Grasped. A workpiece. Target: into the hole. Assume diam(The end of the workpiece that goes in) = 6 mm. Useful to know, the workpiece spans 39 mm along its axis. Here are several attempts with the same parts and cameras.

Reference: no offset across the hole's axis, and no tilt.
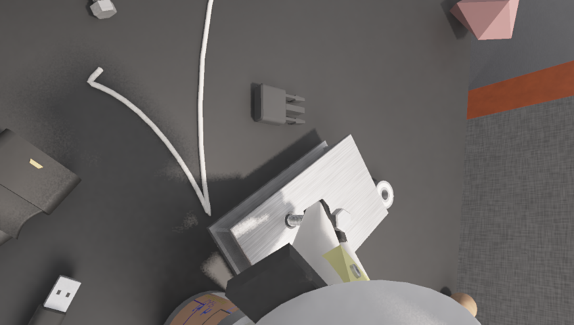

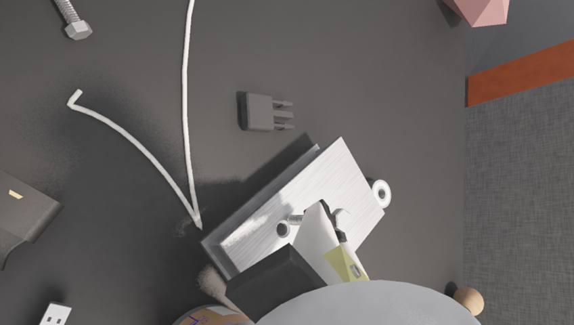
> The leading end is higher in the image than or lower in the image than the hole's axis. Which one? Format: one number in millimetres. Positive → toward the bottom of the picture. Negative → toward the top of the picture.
-4.7

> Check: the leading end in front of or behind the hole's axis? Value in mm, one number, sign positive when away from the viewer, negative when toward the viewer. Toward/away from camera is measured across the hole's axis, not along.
4.4

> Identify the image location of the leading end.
(291, 220)

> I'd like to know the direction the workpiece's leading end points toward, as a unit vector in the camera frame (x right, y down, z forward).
[-0.60, 0.12, 0.79]

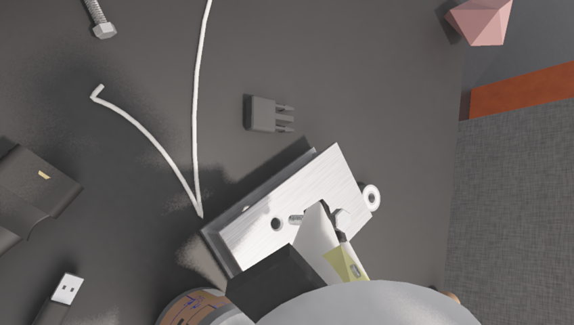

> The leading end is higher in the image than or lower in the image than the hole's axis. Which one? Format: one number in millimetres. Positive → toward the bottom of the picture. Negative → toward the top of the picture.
-2.2

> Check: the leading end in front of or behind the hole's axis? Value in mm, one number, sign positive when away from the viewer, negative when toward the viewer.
-2.6

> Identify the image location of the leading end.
(291, 220)

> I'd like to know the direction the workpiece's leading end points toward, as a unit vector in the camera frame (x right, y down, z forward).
[-0.59, 0.12, 0.80]

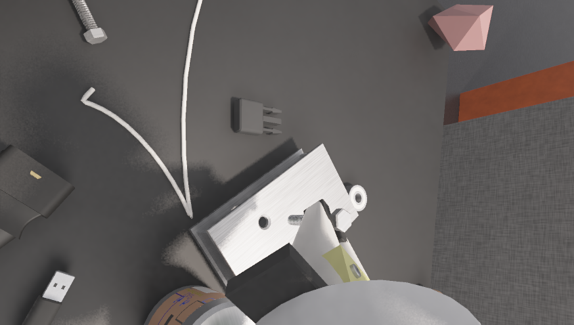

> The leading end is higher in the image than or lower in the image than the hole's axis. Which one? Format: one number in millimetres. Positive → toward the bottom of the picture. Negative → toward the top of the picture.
-1.2

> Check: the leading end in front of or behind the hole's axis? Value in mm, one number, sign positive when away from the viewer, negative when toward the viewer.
-0.6

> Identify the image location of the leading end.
(291, 220)

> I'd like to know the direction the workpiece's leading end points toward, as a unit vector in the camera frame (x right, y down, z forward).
[-0.60, 0.12, 0.79]

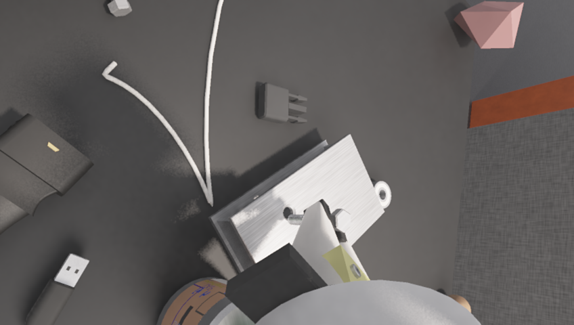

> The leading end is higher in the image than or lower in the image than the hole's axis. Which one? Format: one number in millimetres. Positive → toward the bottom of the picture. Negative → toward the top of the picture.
3.8

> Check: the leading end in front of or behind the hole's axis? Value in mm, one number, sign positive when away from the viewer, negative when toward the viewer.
-3.8

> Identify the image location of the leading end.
(291, 219)

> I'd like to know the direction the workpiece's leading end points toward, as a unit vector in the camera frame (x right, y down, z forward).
[-0.59, 0.11, 0.80]

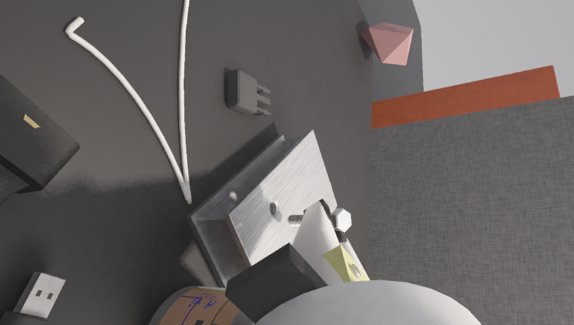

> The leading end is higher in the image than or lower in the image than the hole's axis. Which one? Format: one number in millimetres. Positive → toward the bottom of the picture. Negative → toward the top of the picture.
6.7

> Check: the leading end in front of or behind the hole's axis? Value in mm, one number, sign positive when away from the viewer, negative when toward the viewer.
6.2

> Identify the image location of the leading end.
(291, 220)

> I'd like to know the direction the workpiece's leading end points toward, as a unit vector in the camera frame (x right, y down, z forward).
[-0.60, 0.12, 0.79]

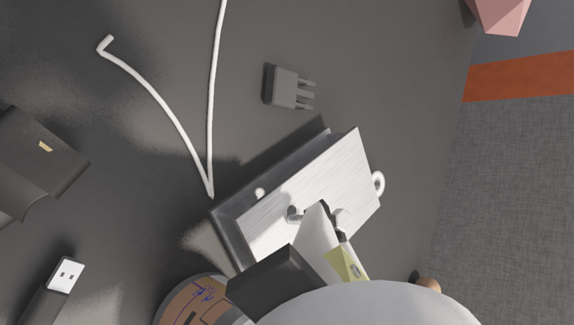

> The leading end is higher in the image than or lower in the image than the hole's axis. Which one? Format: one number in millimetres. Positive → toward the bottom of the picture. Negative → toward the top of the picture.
4.8

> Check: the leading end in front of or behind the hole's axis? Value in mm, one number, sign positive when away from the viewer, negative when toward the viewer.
-1.1

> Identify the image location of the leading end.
(291, 220)

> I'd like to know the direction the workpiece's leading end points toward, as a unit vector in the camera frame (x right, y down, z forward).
[-0.60, 0.12, 0.79]
